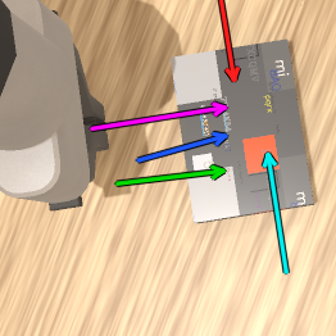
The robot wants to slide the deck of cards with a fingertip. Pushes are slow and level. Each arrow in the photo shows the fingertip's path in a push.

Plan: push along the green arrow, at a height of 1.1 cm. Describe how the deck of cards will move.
It slides, and turns counterclockwise by about 10° (seen from above).

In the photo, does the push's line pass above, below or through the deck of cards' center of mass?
Below it

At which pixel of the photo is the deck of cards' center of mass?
[242, 131]

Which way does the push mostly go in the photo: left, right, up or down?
right

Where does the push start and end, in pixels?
From [117, 183] to [223, 170]
